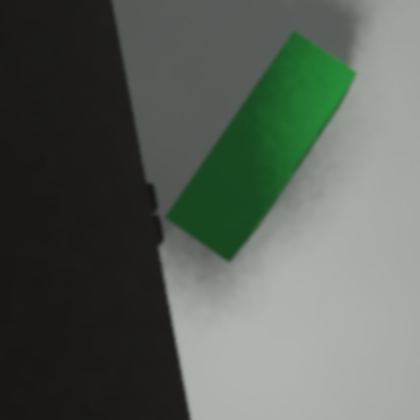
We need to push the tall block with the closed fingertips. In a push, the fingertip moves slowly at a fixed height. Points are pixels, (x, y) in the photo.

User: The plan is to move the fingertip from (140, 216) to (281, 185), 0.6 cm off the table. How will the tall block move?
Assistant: It slides, and turns counterclockwise by about 30° (seen from above).
